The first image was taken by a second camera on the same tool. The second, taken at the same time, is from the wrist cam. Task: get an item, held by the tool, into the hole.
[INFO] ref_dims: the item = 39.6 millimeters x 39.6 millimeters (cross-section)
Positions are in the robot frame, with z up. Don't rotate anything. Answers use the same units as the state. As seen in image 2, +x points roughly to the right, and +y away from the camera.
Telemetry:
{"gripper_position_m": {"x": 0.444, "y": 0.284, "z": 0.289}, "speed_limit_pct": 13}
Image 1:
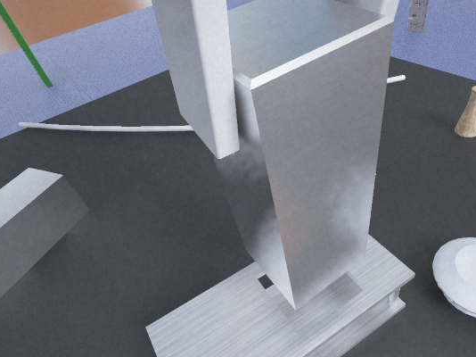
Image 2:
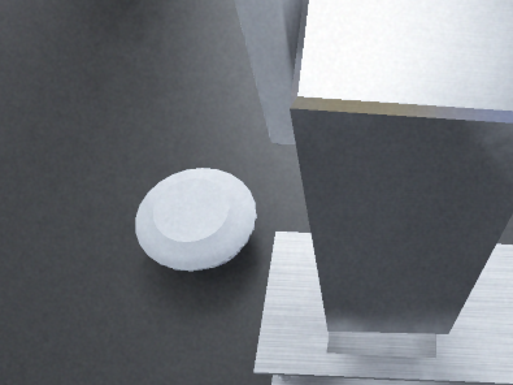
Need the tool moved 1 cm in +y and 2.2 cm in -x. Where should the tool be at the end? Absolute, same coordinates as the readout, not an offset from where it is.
{"x": 0.422, "y": 0.294, "z": 0.289}

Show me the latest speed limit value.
13%
